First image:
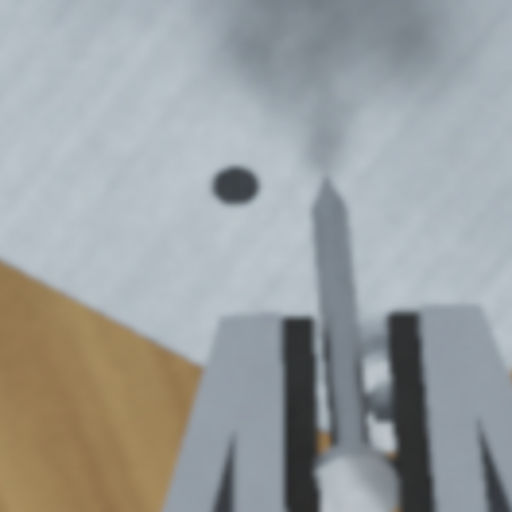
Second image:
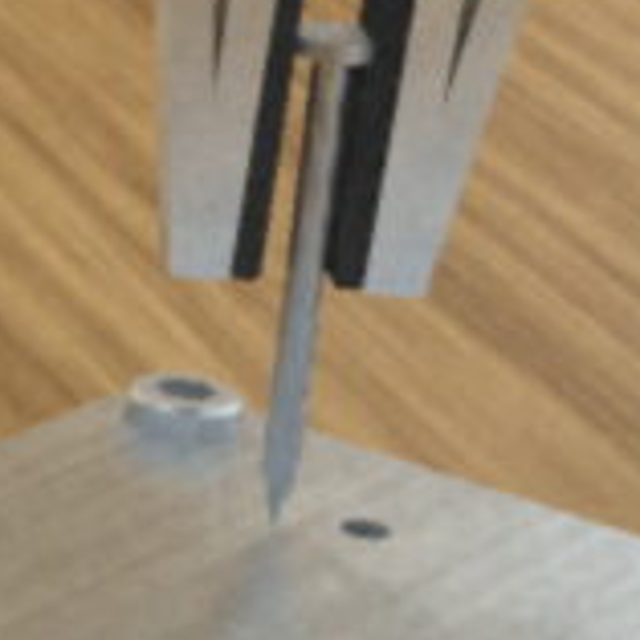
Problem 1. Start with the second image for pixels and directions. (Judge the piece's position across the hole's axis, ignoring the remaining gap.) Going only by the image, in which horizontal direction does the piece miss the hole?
Leftward

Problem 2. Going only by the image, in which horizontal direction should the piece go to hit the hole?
Rightward

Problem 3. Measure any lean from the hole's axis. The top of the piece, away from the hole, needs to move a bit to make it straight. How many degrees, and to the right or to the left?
2° to the right

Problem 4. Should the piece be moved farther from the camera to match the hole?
Yes

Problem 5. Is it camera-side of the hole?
Yes.
